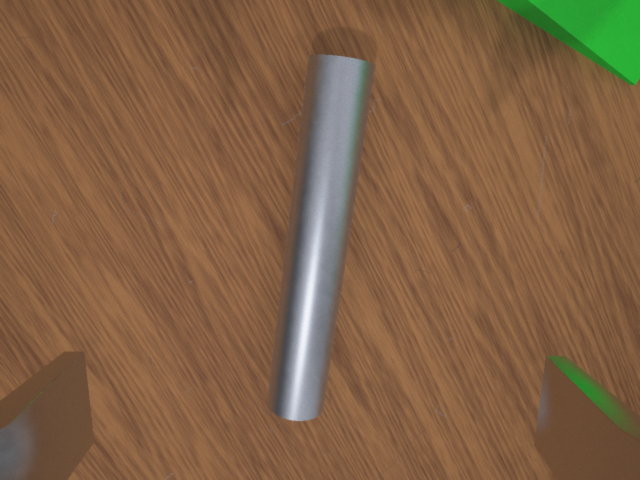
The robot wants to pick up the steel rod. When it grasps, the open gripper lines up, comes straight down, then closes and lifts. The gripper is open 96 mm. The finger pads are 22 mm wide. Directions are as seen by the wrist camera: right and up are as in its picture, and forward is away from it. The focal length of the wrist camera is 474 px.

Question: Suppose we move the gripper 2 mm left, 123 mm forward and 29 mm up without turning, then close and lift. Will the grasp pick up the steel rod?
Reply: No

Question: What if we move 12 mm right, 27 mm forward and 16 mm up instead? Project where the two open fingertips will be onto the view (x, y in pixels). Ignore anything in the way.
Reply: (182, 305) and (538, 309)

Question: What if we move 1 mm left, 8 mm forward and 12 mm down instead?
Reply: (103, 438) and (521, 442)

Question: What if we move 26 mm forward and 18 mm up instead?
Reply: (136, 296) and (495, 300)
